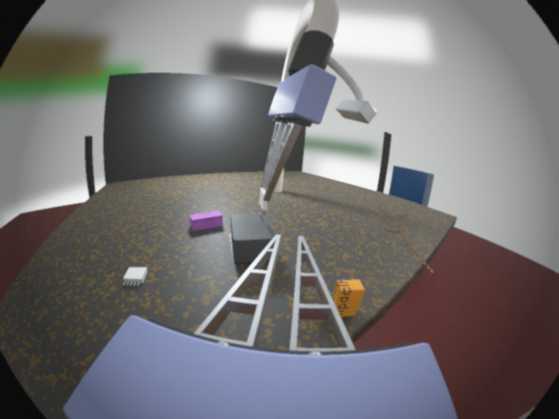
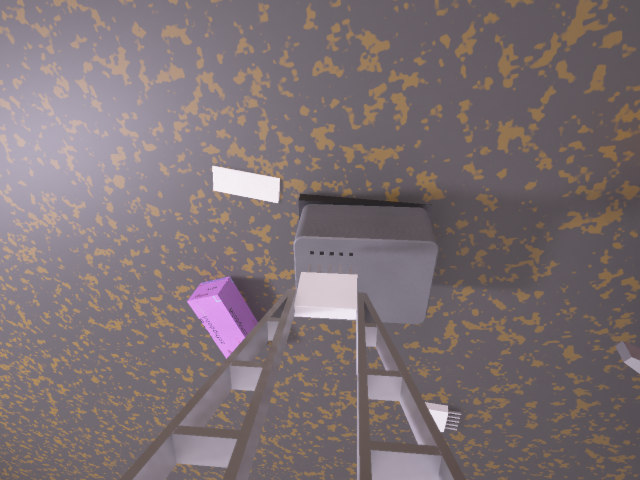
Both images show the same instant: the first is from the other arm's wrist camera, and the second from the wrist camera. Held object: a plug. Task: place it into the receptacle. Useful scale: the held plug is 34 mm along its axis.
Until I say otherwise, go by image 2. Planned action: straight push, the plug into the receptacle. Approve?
Yes. It's lined up and straight, so guide it straight in.
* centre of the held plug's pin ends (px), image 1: [262, 212]
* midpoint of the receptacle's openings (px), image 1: [262, 219]
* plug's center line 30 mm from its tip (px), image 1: [263, 193]
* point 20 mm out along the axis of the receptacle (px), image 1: [262, 206]
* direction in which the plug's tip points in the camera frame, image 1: [-0.11, 0.91, 0.41]
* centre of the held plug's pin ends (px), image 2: [330, 265]
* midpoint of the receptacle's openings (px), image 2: [331, 254]
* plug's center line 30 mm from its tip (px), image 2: [325, 306]
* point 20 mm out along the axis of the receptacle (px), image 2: [329, 277]
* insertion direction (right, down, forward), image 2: [0.09, -0.53, 0.84]
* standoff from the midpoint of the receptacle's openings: 10.3 mm
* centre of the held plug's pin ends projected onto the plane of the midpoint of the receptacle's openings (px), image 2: [331, 253]
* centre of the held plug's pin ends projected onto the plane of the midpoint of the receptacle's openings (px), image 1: [262, 219]
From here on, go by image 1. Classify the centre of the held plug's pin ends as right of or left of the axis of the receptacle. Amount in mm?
0.0 mm
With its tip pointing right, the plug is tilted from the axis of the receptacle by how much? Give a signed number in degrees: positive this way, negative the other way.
0
